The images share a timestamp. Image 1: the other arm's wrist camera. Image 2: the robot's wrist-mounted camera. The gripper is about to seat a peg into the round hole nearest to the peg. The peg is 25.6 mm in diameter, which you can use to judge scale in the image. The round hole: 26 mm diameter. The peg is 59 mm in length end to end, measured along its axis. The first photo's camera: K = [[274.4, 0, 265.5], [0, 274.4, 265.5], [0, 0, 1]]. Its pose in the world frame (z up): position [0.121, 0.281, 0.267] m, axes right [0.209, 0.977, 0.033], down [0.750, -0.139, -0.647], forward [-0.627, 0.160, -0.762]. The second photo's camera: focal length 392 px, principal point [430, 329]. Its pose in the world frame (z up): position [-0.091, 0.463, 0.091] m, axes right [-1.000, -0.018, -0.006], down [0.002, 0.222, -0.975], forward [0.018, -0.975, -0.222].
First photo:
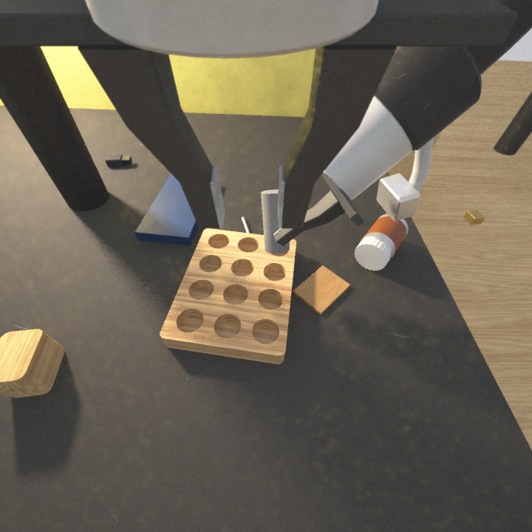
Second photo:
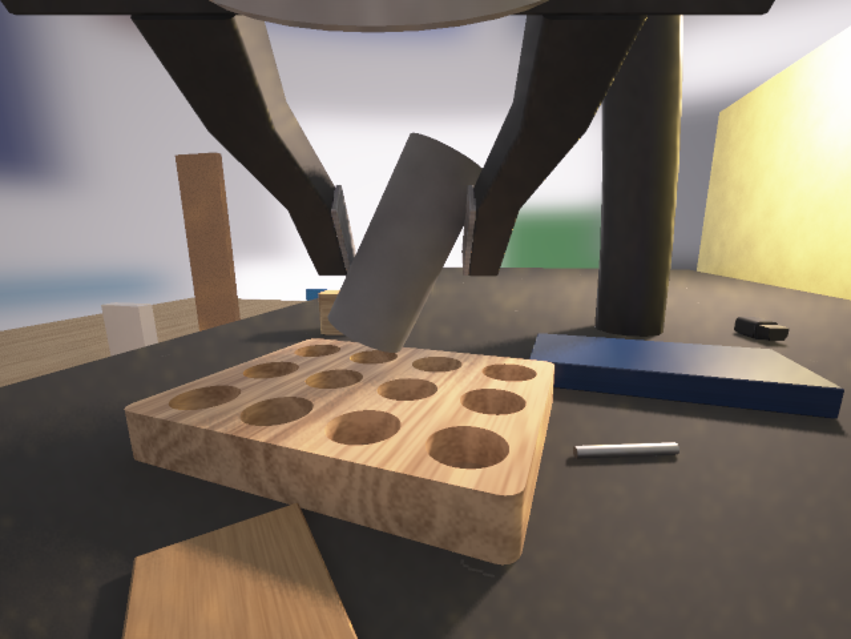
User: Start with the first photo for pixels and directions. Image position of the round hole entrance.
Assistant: [274, 271]

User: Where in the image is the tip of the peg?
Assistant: [277, 249]

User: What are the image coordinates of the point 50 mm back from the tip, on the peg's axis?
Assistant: [274, 200]

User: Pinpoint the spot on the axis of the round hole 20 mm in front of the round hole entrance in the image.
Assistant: [275, 259]

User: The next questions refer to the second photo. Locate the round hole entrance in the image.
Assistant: [363, 426]

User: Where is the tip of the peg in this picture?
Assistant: [365, 332]

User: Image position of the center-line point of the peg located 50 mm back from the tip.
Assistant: [435, 185]

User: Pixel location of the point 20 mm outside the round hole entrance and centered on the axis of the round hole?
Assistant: [360, 370]

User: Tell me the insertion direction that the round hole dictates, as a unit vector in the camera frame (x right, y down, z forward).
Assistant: [0.01, 0.97, 0.22]

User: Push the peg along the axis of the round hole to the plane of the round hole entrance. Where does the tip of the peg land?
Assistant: [369, 427]

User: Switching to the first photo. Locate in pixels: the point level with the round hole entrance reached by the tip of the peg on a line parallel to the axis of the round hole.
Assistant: [275, 269]

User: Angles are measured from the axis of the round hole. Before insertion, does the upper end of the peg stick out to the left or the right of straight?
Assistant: left

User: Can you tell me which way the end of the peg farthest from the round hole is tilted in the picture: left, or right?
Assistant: Left

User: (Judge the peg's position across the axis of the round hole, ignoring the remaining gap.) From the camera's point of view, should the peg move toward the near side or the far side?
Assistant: Toward the near side.

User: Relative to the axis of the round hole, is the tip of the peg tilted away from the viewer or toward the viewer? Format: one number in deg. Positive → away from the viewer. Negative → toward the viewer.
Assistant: -26

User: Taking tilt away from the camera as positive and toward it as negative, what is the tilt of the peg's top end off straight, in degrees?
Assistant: +26°

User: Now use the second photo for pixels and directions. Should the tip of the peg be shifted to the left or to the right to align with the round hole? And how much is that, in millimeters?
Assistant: Left, 2.2 mm

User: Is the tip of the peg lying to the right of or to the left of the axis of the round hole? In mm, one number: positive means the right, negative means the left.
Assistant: 2.2
